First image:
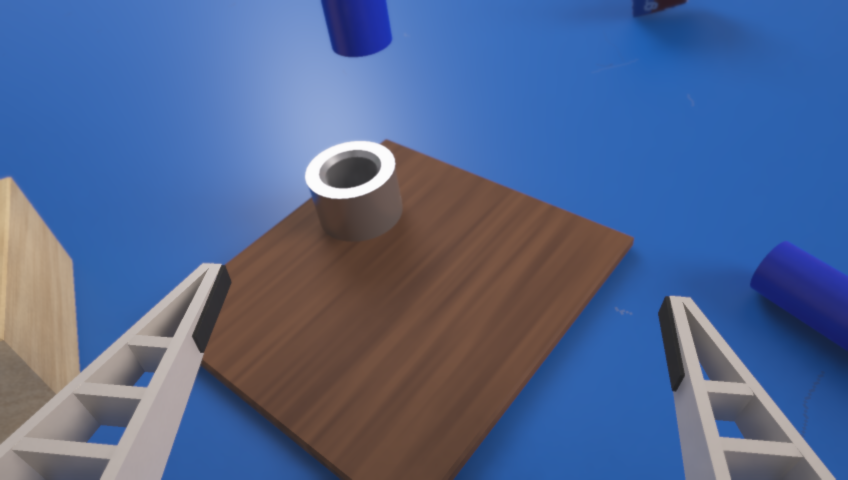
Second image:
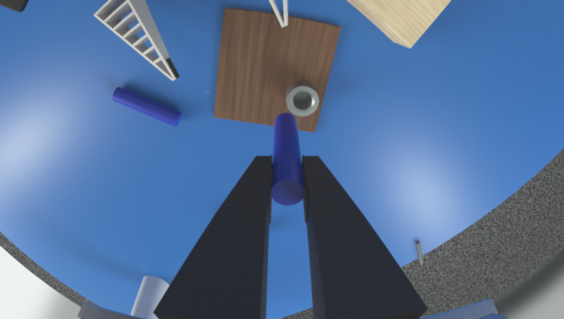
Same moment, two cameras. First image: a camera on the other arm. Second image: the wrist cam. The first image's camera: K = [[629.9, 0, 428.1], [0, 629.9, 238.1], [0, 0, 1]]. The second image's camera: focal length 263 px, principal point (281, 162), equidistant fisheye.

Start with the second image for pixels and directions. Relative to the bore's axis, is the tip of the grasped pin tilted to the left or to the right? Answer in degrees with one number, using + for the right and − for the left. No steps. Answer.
0.0

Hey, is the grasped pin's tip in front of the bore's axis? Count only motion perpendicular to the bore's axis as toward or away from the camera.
yes

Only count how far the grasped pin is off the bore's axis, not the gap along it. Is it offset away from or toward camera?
Toward
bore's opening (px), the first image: (350, 168)
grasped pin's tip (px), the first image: (362, 42)
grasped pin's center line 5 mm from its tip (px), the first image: (357, 20)
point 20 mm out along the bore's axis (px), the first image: (334, 106)
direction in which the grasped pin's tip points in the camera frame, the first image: [0.11, 0.71, 0.69]
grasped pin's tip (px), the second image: (285, 122)
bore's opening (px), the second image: (302, 101)
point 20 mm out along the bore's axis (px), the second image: (304, 111)
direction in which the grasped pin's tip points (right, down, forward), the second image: [0.00, -0.55, 0.83]
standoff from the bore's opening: 0.0402 m
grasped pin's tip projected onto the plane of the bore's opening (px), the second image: (285, 100)
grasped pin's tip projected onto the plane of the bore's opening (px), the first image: (389, 180)

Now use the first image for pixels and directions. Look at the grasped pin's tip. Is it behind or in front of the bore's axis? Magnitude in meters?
0.0092 m in front

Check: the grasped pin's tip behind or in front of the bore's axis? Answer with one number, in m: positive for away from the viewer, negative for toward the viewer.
-0.0092
